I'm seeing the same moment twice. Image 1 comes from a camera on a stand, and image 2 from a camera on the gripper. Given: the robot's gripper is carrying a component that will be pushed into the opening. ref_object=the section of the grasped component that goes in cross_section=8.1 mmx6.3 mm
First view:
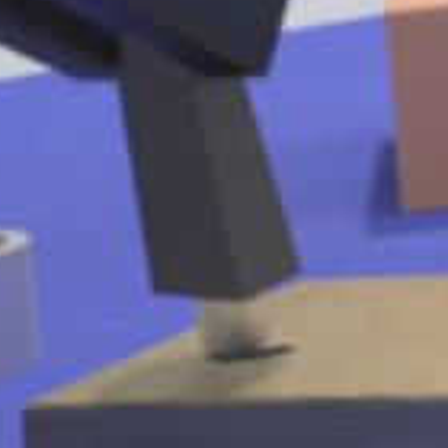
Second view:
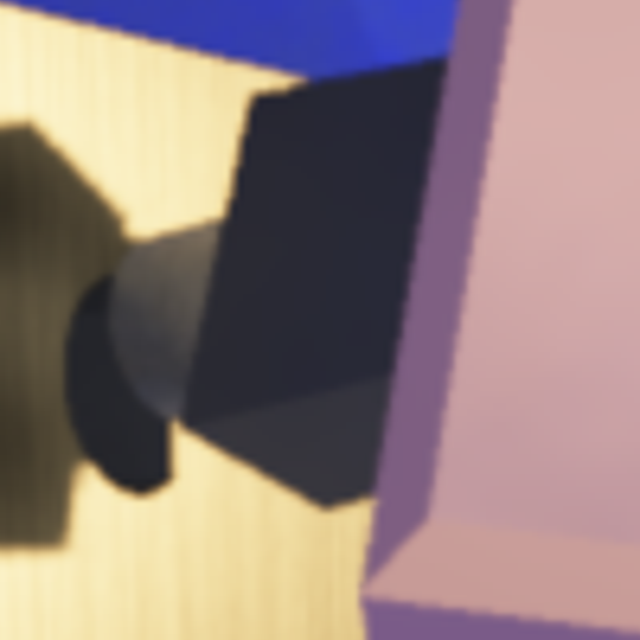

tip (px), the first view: (240, 340)
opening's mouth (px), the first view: (251, 352)
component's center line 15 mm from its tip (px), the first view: (208, 203)
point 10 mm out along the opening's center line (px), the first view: (242, 255)
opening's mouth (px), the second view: (132, 385)
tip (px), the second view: (178, 329)
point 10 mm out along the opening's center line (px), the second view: (337, 362)
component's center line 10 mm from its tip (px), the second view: (353, 287)
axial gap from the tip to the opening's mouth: 0.9 mm
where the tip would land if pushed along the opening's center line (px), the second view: (161, 331)
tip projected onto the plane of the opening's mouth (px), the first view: (241, 348)
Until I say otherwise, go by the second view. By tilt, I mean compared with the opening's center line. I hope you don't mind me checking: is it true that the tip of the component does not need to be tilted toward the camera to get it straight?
No
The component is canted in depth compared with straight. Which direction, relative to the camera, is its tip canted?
Away from the camera
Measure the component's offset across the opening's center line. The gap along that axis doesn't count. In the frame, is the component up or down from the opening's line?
It's up from the line in the frame.
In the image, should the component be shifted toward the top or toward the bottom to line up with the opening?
Toward the bottom
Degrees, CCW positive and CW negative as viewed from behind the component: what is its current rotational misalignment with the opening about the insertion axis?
-22°
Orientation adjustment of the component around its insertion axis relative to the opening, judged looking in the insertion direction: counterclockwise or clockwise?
counterclockwise
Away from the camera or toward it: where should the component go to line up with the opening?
Toward it
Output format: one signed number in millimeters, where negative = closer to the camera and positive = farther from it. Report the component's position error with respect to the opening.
2.5
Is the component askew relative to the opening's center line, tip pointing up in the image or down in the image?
down
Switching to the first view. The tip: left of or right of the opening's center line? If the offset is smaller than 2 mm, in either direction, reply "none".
none
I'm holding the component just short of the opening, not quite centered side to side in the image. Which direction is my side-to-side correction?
Rightward.
